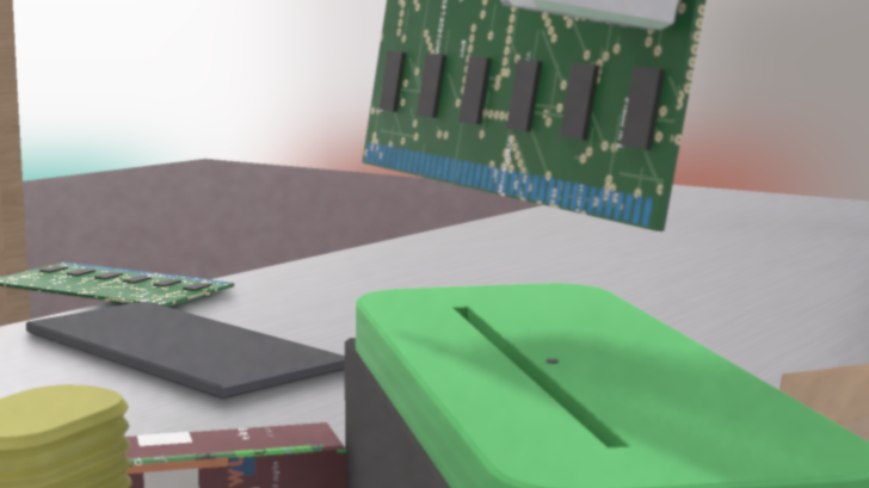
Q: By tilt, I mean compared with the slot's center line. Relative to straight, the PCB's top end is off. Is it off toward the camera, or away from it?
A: away

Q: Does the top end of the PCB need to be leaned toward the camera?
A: Yes

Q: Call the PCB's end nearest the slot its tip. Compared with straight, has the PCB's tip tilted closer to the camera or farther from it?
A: Closer to the camera.

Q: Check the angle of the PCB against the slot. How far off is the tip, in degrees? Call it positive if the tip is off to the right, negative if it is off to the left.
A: -8°

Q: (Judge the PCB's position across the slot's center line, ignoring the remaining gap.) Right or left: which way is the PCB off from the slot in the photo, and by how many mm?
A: Left, 6.5 mm

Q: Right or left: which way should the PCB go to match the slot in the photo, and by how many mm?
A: Right, 6.5 mm

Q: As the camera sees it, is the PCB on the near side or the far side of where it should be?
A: the near side
